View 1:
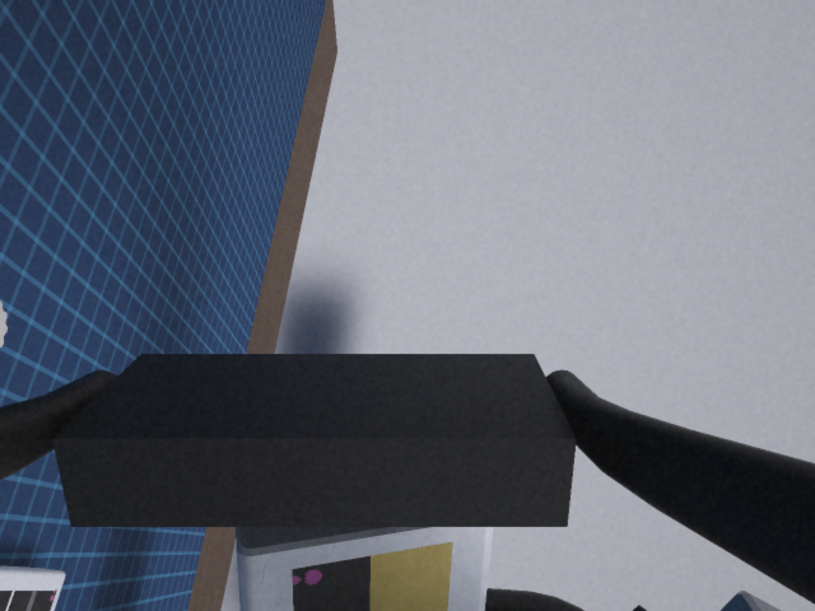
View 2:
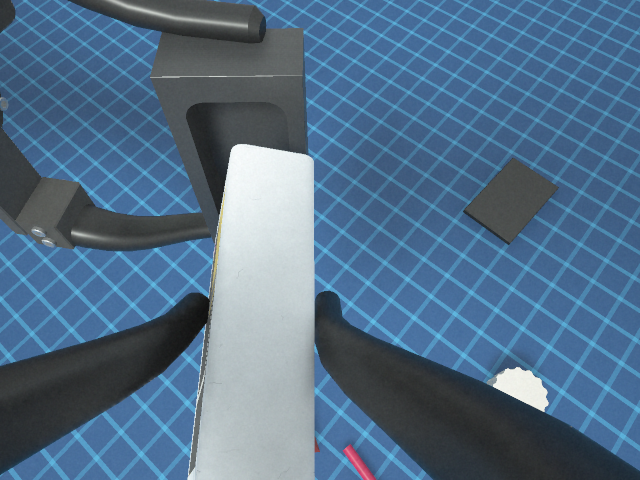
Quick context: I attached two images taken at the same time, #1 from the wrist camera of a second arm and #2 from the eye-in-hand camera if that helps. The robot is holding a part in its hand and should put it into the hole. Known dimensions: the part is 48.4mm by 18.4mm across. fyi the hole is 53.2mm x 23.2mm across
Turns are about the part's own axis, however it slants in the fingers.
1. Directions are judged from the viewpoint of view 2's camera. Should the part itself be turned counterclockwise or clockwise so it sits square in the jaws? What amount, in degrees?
Counterclockwise, 15.9°
